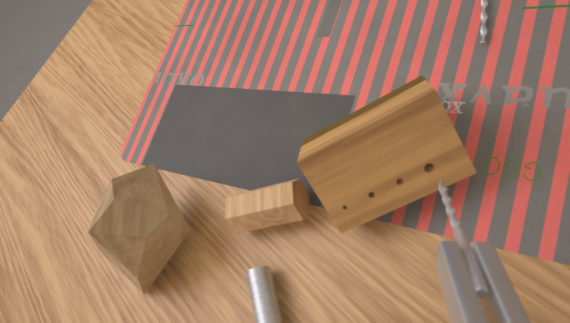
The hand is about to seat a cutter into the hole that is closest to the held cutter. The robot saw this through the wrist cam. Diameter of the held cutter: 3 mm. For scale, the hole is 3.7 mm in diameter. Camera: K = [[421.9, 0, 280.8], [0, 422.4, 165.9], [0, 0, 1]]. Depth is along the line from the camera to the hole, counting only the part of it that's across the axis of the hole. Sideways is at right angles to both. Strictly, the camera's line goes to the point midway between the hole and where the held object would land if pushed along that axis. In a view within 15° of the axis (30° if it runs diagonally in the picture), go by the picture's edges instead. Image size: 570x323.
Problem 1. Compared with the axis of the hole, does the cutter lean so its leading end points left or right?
right
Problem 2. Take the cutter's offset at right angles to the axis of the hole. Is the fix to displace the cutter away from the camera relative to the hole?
No
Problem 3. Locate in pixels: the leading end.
(441, 183)
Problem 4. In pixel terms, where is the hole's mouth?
(429, 168)
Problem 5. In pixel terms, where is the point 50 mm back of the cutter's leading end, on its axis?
(472, 269)
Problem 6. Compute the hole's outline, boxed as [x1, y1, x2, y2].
[424, 163, 434, 172]
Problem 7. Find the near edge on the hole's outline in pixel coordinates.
(427, 163)
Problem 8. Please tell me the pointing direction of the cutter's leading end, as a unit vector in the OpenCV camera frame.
[0.19, -0.37, 0.91]
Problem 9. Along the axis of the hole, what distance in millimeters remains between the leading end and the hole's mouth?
10 mm
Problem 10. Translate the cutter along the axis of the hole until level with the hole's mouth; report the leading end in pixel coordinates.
(435, 171)
